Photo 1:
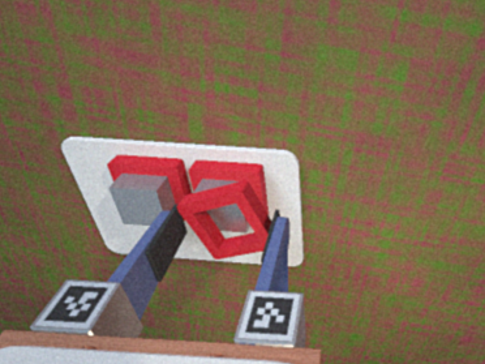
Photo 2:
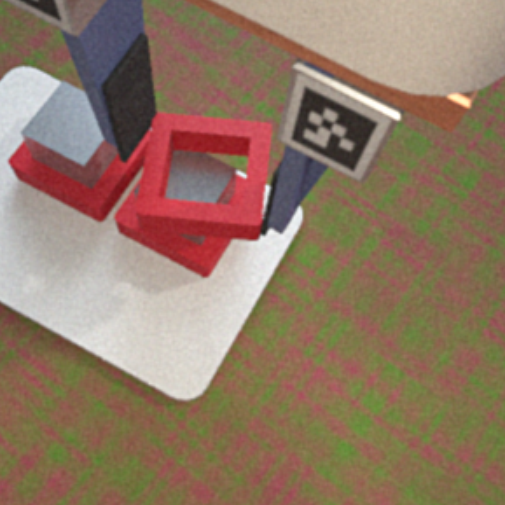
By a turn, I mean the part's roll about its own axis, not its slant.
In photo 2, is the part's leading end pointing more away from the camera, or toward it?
Away

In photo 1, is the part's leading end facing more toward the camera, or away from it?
Away

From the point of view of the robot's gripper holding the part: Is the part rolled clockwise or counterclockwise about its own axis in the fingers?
Counterclockwise
